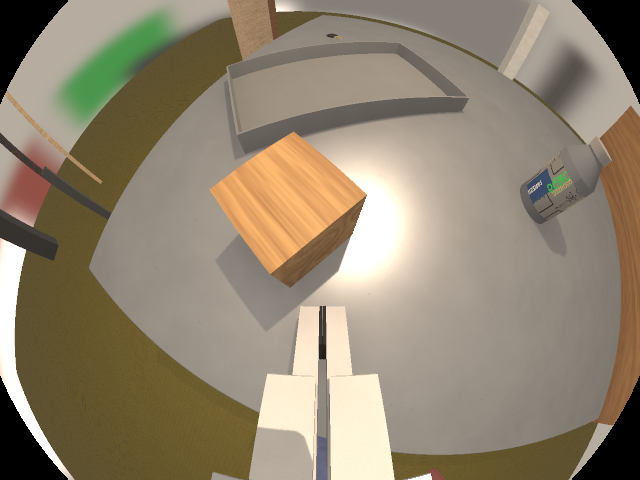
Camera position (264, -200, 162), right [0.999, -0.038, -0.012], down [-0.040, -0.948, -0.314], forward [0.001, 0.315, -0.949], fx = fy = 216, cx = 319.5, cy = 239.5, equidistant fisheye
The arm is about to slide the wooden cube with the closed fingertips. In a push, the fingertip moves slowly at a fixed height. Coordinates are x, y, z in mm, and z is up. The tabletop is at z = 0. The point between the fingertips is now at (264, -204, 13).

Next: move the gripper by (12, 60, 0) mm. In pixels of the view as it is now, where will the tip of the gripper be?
(335, 230)

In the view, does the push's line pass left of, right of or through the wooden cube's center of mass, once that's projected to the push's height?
Right of it

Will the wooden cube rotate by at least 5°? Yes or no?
Yes

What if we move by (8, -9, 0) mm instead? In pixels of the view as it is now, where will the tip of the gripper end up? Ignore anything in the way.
(335, 327)

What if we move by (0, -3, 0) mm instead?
(322, 318)
